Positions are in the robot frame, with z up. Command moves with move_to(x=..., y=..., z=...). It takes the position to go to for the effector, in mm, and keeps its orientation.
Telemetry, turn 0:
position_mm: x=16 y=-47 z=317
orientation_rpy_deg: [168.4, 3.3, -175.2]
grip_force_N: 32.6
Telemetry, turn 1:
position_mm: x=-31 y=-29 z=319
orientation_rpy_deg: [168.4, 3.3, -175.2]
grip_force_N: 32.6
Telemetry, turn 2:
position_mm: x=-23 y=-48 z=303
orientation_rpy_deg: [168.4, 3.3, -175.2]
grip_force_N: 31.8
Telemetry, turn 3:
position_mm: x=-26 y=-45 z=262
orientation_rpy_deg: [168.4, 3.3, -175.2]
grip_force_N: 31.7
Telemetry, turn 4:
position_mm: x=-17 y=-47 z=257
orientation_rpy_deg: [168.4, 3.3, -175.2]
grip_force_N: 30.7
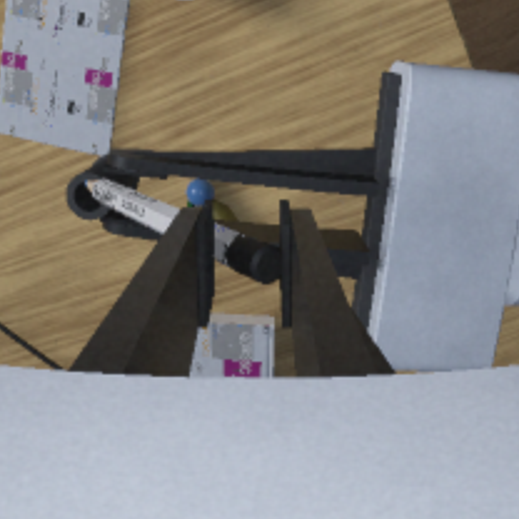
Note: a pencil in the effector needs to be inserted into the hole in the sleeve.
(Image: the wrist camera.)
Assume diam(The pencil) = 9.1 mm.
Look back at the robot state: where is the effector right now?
x=-17 y=-47 z=257
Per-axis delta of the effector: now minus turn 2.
x=6 y=1 z=-46
